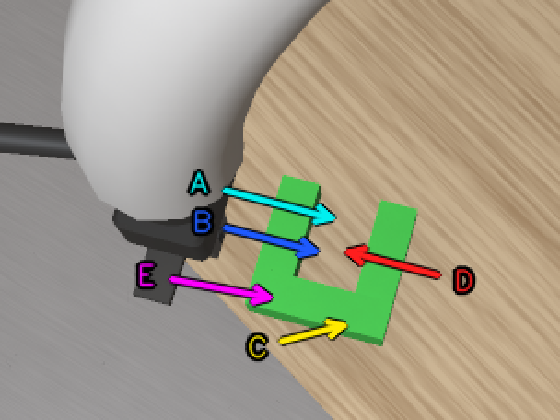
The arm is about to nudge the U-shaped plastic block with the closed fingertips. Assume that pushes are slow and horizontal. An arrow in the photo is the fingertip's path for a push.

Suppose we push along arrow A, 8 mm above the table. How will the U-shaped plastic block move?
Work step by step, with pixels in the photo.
The push goes from [225, 190] to [331, 217].
In the photo, it goes mostly right.
The center of mass is at [330, 269].
The push's line passes above the center of mass.
Pushing right, above the center of mass, turns it clockwise.
Answer: It slides, and turns clockwise by about 25° (seen from above).
